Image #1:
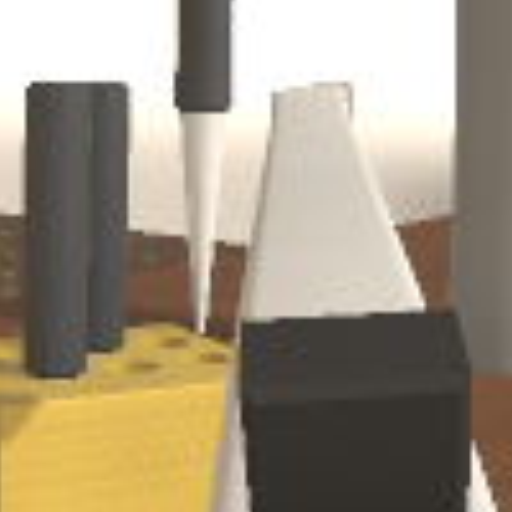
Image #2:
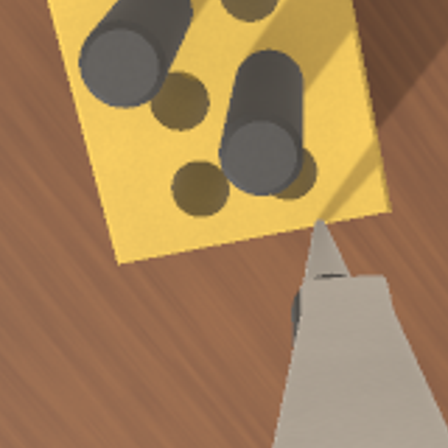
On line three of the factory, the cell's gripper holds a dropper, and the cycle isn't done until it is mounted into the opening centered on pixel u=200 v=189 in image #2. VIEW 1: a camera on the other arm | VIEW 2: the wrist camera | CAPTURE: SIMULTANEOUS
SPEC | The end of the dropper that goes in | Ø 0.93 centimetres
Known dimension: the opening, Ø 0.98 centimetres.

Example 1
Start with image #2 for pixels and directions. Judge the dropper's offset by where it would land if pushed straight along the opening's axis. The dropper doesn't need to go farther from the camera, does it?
No, it doesn't.
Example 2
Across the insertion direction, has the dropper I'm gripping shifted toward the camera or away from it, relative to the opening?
It has shifted away from the camera.
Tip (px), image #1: [199, 331]
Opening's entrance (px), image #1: [204, 358]
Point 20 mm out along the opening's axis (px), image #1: [206, 251]
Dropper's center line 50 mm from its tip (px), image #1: [203, 82]
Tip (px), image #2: [319, 224]
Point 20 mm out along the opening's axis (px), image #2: [192, 222]
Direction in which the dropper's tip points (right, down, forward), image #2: [-0.05, -0.38, 0.93]
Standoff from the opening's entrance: 1 mm
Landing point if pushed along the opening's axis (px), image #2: [319, 223]
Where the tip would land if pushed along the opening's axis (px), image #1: [199, 334]
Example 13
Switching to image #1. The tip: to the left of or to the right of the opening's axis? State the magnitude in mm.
Left, 1 mm
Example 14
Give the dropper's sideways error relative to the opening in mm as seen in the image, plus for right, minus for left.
-1 mm
